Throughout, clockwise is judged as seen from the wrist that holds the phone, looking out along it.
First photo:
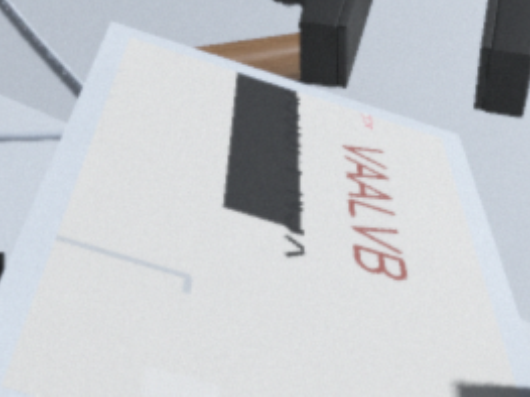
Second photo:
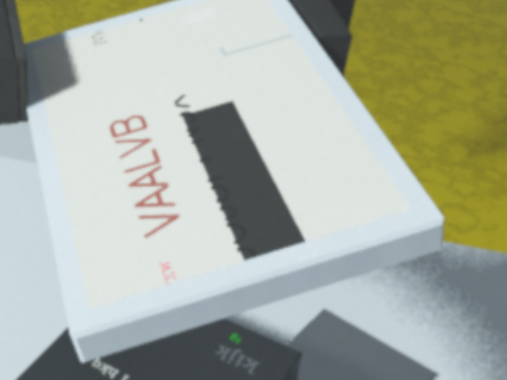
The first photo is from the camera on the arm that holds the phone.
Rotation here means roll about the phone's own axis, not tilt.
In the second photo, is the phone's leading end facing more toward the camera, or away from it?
Toward
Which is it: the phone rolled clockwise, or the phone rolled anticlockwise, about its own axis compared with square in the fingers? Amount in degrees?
Clockwise, 14°
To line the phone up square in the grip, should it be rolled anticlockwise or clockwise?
Anticlockwise
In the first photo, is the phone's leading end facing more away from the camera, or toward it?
Away
